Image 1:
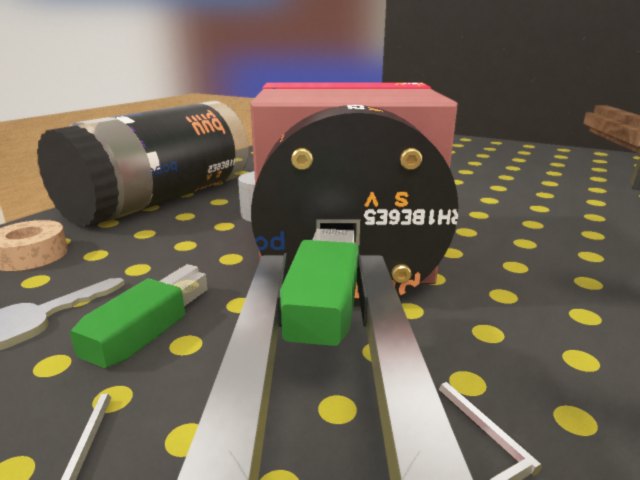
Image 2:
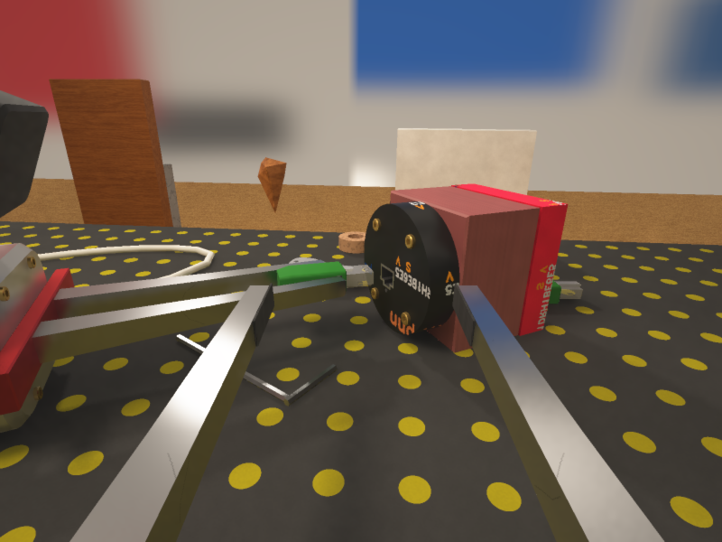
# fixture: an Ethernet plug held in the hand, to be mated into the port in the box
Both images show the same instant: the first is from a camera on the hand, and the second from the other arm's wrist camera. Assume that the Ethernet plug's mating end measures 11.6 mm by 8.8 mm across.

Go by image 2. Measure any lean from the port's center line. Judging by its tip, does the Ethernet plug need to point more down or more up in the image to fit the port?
up
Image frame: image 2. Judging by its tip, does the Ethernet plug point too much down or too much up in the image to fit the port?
down
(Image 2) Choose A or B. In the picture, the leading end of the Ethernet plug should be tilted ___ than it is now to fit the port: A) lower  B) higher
B
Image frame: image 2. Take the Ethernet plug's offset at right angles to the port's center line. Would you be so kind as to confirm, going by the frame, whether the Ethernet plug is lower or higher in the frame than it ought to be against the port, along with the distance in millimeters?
Higher, 2.2 mm
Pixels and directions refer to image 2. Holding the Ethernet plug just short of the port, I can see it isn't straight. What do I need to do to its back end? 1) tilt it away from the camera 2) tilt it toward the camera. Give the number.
2
